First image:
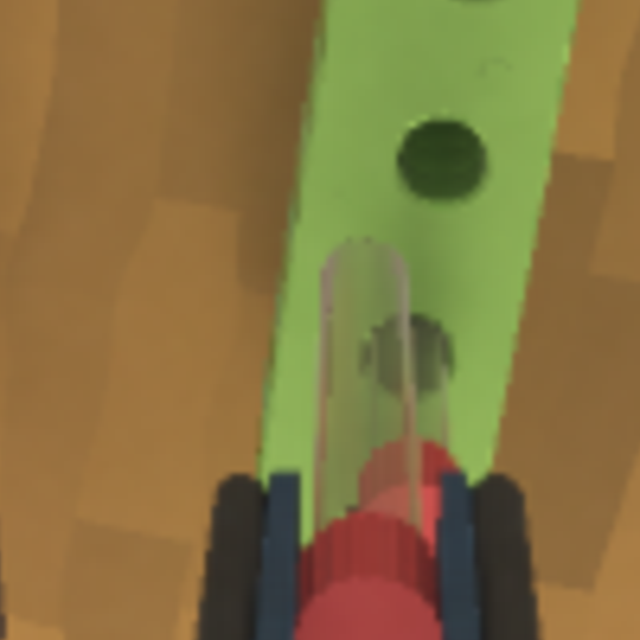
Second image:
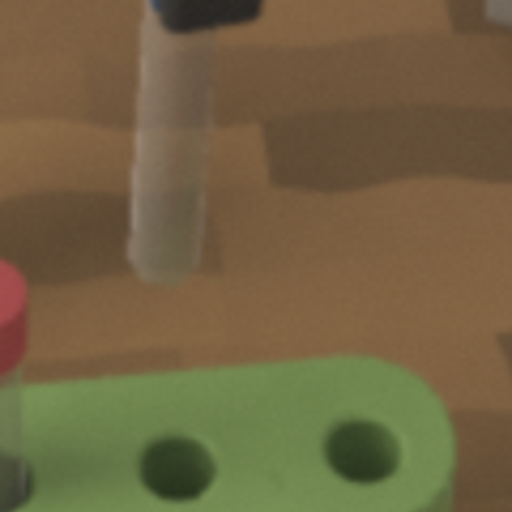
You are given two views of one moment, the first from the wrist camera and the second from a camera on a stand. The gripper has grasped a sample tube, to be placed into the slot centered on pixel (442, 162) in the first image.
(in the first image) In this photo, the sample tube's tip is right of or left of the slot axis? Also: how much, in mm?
left, 7.9 mm

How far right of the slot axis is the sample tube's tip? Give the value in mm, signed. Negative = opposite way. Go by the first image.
-7.9

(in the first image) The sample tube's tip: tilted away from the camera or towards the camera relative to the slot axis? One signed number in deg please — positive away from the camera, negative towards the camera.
2

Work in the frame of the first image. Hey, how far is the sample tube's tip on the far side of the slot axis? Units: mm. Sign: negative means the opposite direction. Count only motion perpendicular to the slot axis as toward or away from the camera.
-0.5
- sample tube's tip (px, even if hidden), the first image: (364, 275)
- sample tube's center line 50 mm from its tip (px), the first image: (367, 521)
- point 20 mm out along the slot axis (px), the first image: (447, 235)
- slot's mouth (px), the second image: (178, 465)
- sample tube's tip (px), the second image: (164, 260)
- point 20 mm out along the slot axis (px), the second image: (180, 367)
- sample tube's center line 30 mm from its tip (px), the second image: (176, 92)
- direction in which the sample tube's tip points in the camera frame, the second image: [0.00, 0.69, 0.72]
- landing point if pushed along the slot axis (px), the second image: (162, 412)
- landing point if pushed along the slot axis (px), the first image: (365, 159)

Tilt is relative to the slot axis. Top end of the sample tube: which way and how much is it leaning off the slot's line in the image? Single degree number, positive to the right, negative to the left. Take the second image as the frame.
2°
